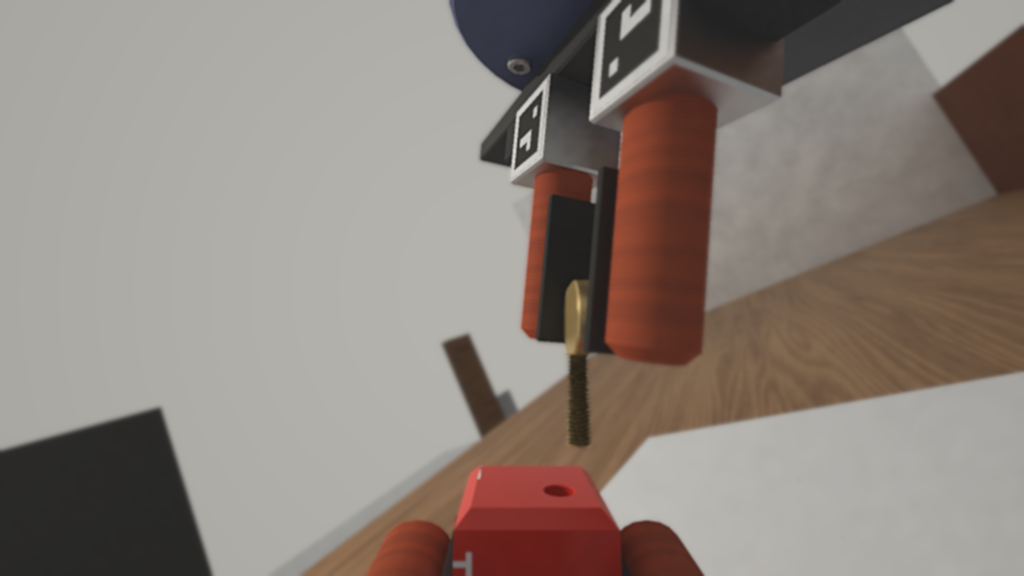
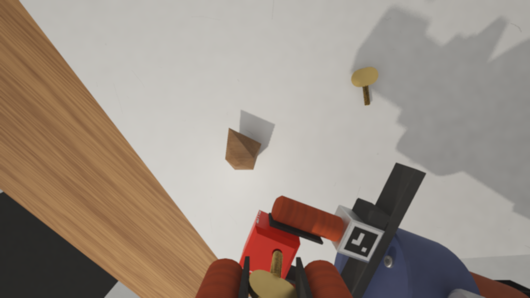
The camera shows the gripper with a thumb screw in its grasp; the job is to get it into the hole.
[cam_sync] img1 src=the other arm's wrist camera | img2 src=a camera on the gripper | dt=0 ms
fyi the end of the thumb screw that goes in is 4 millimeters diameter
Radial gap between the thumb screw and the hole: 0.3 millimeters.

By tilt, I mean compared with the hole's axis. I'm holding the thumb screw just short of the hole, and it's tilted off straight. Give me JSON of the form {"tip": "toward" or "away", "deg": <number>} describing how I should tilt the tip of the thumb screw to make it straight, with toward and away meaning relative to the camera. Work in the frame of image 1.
{"tip": "away", "deg": 4}
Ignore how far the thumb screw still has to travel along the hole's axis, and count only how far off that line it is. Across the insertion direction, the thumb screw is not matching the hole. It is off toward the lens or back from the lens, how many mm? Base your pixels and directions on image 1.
Back from the lens, 1.4 mm.
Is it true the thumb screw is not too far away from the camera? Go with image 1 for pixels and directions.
No
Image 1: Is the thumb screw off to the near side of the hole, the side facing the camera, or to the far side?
far
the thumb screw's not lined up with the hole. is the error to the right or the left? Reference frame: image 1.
to the right
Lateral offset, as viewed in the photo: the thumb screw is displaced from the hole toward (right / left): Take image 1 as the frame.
Right
